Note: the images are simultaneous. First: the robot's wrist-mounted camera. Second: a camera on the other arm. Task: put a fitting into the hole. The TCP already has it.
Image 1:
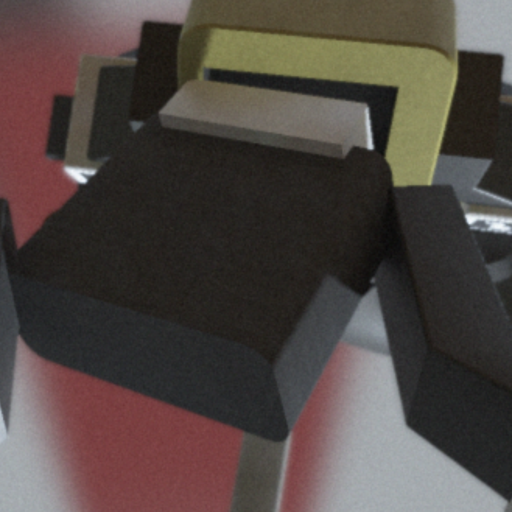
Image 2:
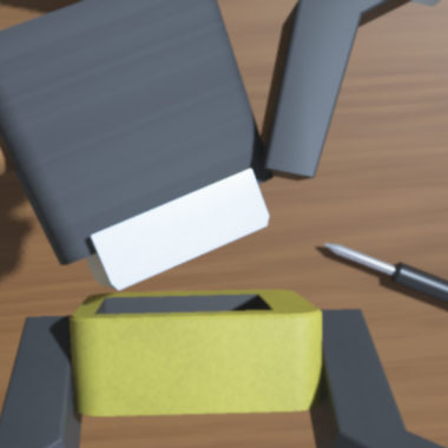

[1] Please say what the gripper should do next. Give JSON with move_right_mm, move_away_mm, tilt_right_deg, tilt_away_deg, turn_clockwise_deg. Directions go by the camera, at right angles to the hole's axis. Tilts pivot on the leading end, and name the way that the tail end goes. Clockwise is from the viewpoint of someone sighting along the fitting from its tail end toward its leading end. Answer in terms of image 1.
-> {"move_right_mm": 0.5, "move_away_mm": 3.7, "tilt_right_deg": 21, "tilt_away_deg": -2, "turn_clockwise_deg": 14}

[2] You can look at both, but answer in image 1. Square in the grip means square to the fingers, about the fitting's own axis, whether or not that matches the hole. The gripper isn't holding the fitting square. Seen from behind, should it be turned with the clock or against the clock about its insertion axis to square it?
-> It should be turned with the clock.

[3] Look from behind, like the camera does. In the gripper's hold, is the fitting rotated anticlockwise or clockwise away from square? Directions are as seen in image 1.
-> It's rotated anticlockwise by 14 degrees.
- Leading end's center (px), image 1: (288, 147)
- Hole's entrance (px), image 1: (294, 131)
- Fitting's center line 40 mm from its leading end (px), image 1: (148, 331)
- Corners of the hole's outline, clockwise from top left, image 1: (203, 67), (399, 86), (379, 190), (202, 170)
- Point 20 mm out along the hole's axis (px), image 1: (281, 220)
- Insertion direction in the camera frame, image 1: [0.18, -0.73, 0.66]
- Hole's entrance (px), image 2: (183, 303)
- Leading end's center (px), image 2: (179, 257)
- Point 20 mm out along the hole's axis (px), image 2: (180, 189)
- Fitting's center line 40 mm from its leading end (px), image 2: (91, 39)
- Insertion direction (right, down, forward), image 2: [0.02, 0.98, 0.20]
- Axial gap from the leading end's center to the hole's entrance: 8.0 mm
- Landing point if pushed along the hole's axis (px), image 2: (180, 300)
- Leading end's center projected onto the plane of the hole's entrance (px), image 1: (293, 113)
